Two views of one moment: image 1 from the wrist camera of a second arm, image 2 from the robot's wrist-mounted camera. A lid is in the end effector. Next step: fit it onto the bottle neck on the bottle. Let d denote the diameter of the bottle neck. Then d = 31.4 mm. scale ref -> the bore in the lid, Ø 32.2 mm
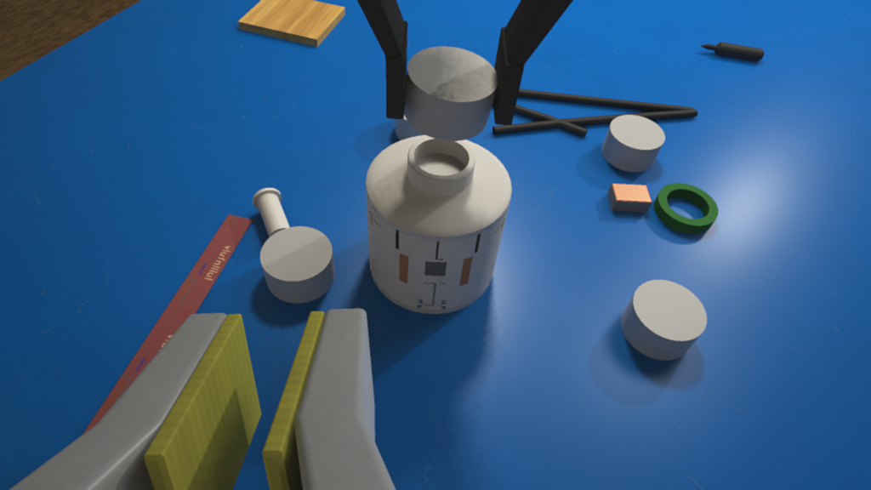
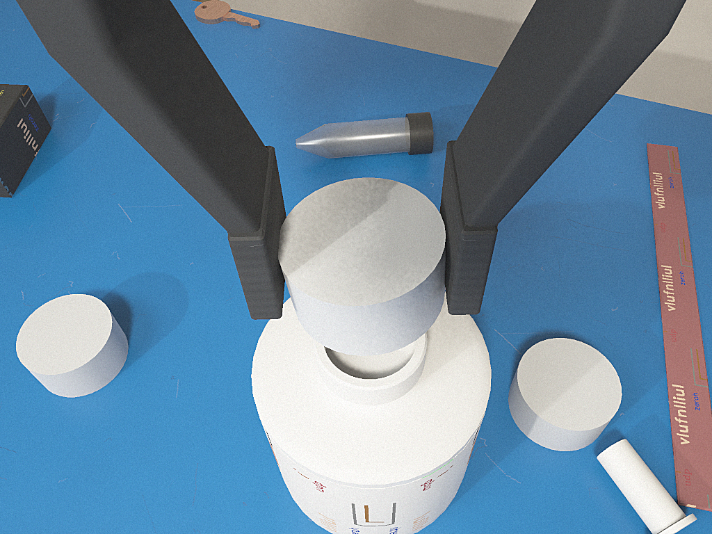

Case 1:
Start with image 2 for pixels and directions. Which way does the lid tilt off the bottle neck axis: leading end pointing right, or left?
Right
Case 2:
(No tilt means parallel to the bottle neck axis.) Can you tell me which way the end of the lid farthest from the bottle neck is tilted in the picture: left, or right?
Left
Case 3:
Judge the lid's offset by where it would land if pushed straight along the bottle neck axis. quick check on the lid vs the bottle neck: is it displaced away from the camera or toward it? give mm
toward the camera, 1.0 mm
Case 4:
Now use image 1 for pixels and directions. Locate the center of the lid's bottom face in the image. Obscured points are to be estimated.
(445, 112)
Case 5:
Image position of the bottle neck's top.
(441, 156)
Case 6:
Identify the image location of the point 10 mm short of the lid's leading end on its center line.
(449, 93)
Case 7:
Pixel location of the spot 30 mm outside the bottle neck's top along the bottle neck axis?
(446, 101)
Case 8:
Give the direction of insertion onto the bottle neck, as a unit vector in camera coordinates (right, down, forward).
[-0.06, 0.64, 0.77]
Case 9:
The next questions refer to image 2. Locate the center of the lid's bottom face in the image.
(368, 290)
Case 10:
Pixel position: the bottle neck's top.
(369, 336)
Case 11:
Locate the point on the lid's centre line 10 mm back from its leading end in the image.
(364, 264)
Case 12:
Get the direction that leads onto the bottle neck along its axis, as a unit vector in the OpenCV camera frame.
[0.03, 0.60, 0.80]
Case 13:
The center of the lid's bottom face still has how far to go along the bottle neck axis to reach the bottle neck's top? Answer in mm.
23.8 mm
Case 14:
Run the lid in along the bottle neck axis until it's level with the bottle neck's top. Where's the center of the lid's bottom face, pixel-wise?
(369, 339)
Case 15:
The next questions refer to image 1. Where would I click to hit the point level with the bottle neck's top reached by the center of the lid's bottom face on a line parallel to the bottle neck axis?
(441, 155)
